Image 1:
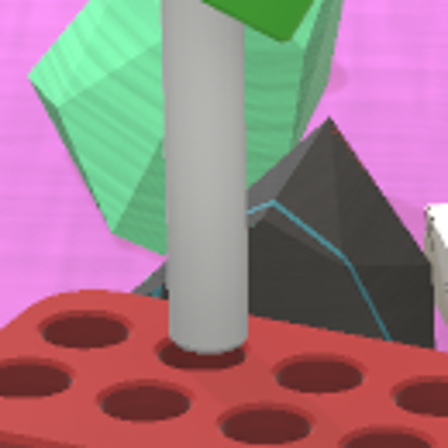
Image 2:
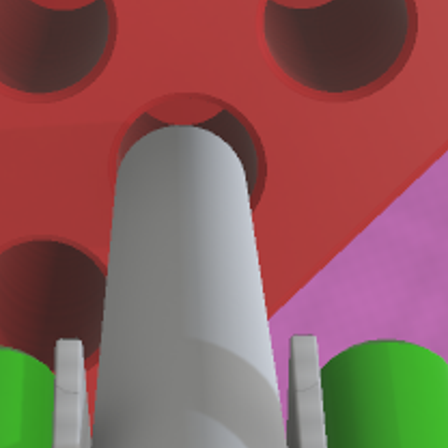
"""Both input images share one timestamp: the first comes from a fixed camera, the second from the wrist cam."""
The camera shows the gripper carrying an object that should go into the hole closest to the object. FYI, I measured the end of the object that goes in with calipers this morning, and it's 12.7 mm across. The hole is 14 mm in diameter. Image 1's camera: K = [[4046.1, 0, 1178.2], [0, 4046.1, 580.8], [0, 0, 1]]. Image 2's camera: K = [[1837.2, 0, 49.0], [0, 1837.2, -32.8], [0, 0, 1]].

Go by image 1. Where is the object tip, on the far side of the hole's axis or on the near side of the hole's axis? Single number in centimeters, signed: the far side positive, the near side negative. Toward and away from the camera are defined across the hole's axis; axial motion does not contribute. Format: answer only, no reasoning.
-0.03

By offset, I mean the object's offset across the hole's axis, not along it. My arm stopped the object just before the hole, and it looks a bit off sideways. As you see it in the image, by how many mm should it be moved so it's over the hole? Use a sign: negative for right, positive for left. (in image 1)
+1.2 mm

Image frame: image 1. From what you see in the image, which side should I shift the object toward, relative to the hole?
The left
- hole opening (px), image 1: (202, 350)
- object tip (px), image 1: (209, 338)
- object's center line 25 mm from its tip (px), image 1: (206, 197)
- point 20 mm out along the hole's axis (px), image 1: (199, 238)
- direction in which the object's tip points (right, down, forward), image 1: [-0.09, 0.88, 0.46]
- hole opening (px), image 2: (187, 169)
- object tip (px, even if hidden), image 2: (180, 185)
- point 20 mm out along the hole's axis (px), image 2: (189, 231)
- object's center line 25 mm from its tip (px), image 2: (183, 269)
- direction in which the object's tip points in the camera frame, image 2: [0.06, -0.17, 0.98]
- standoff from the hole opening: 0.23 cm
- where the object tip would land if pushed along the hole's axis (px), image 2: (180, 179)
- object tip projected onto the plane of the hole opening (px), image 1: (209, 351)
